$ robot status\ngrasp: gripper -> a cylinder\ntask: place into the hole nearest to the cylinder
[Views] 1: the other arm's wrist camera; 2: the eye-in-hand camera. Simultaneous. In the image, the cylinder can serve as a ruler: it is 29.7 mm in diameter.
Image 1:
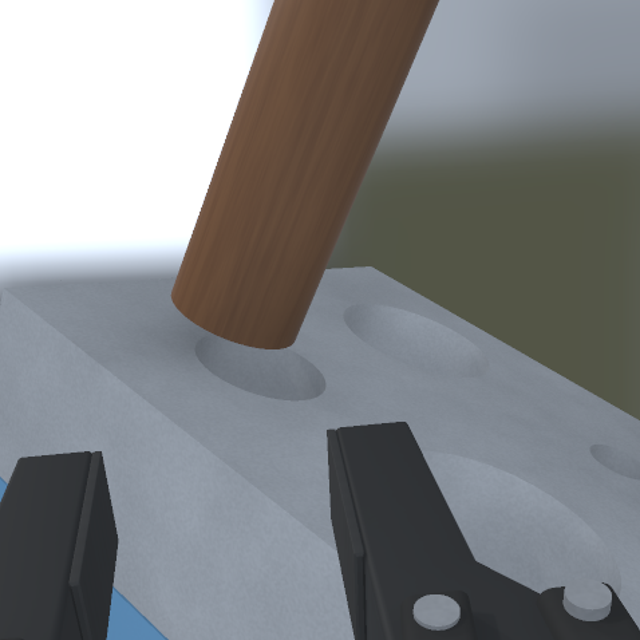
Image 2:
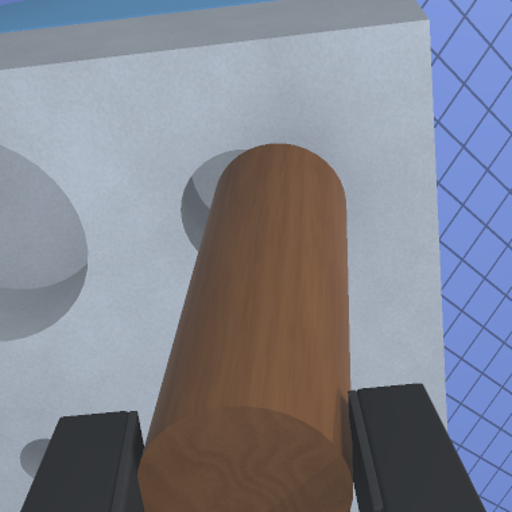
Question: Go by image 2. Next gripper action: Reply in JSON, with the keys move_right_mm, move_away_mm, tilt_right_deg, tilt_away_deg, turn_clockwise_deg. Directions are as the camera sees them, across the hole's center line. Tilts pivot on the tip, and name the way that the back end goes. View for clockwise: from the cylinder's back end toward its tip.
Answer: {"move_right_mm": -7.4, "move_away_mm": 5.8, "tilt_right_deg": 3, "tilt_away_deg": -3, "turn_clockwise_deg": 0}
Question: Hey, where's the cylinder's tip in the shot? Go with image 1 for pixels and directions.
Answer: (234, 315)
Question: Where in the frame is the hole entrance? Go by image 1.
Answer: (261, 365)
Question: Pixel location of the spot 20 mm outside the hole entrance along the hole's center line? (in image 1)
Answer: (287, 285)
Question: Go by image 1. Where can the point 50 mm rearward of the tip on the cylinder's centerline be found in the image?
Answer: (317, 100)
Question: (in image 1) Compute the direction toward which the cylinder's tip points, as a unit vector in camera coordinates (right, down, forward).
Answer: [-0.37, 0.83, 0.41]
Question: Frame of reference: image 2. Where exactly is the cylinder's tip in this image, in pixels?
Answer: (280, 207)
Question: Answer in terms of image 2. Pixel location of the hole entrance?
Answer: (247, 213)
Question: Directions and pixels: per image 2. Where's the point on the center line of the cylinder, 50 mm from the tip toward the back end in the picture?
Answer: (265, 325)
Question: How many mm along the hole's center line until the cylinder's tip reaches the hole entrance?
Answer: 9.0 mm
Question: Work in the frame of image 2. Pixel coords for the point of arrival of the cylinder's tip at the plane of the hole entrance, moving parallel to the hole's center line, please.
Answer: (280, 192)
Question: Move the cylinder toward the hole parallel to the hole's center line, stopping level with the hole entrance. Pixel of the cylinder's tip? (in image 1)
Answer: (223, 350)
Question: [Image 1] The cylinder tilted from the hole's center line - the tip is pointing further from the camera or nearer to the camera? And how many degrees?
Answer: 0°
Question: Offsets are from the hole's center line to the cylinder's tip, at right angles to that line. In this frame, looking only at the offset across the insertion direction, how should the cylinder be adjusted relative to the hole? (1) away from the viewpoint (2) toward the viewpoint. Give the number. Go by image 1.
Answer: 2
